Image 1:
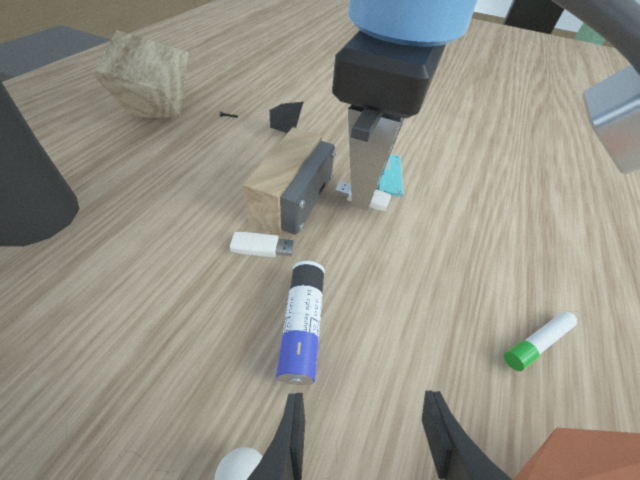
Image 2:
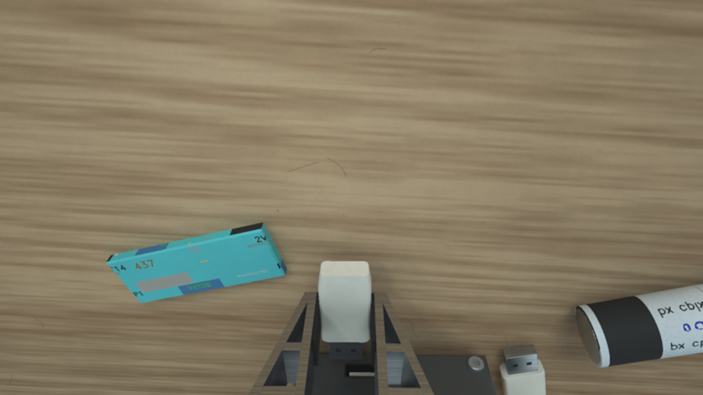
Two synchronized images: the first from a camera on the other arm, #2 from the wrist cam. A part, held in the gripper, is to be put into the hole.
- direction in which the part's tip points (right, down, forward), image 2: [0.00, 0.82, 0.58]
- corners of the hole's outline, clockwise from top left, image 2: (345, 364), (377, 364), (378, 376), (345, 376)
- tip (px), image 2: (346, 354)
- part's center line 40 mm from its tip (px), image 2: (344, 277)
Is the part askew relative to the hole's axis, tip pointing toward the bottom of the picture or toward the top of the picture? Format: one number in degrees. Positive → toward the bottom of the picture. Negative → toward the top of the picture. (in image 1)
0
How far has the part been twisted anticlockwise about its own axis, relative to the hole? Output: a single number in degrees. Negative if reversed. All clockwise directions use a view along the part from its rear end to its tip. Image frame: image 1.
0
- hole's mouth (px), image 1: (322, 187)
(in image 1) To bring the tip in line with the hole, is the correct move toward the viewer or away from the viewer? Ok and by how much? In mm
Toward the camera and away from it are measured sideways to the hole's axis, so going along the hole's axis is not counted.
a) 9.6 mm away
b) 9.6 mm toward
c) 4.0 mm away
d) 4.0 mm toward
d
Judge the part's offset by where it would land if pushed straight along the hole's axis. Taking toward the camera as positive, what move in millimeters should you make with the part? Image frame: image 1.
4.0 mm
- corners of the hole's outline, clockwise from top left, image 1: (325, 181), (324, 185), (319, 194), (319, 190)
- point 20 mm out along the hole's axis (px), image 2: (362, 338)
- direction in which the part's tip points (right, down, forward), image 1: [-0.93, -0.33, 0.19]
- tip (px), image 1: (337, 187)
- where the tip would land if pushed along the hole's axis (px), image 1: (324, 183)
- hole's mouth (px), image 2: (361, 370)
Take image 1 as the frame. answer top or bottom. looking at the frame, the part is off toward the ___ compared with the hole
top
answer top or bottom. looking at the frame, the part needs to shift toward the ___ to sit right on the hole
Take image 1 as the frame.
bottom
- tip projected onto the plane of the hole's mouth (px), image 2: (346, 371)
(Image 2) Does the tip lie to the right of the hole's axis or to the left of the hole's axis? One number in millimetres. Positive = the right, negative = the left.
-5.9
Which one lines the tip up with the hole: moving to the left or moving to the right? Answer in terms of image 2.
right
